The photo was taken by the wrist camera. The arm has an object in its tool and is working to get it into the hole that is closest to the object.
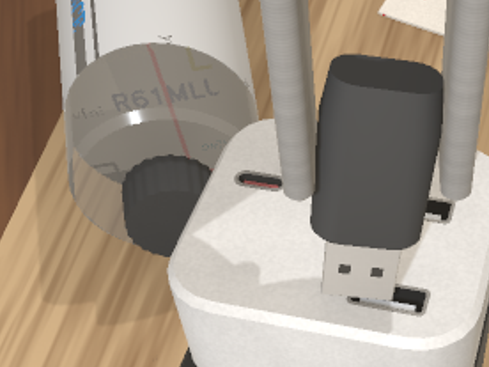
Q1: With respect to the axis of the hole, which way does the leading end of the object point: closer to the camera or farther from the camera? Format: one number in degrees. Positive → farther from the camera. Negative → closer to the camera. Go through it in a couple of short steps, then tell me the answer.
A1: If it were straight, the object would be seen about 43° from end-on
It's seen about 51° from end-on
Its tail end leans 51 - 43 = 8° farther from the camera, so its leading end points closer to the camera
So: -8

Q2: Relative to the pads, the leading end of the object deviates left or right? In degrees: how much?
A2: left, 8°

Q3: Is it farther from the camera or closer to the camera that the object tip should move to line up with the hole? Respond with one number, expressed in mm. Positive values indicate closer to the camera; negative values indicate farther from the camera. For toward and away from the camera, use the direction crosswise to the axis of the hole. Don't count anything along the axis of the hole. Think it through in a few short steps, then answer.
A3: Leading end at [357, 289], hole at [388, 296]
Gap along the axis ≈ 1.2 mm
Pushed straight in, it lands at [357, 294]
Its miss has a component of 2.5 px farther from the camera
Scale that way ≈ 4.42 px/mm
Offset = 2.5 / 4.42 = 0.6 mm
So: 0.6

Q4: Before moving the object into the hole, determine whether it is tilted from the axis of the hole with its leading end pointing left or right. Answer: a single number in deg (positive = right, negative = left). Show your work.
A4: Leading end at [357, 289]
30 mm back along its center line: [380, 120]
If it were straight, that would be at [352, 134]
The difference has a component of 28.6 px right
At about 7.19 px/mm, that's 28.6 / 7.19 = 4.0 mm
Its tail end leans asin(4.0 / 30) = 8° that way, so its leading end points left
So: -8

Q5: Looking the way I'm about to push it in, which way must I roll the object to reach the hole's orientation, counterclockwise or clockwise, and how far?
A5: Clockwise, 13°.

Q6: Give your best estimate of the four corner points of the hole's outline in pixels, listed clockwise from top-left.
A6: [356, 279], [427, 292], [421, 313], [349, 300]

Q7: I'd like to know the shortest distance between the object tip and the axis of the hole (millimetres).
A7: 5.4 mm
